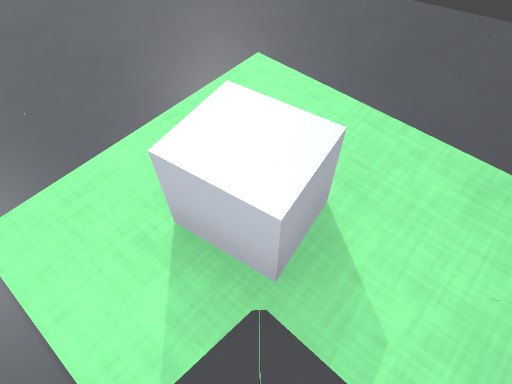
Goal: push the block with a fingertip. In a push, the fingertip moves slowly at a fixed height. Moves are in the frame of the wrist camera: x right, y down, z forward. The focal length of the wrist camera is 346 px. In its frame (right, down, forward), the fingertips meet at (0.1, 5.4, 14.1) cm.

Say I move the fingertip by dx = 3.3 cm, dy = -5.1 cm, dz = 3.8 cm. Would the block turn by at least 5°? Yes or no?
No
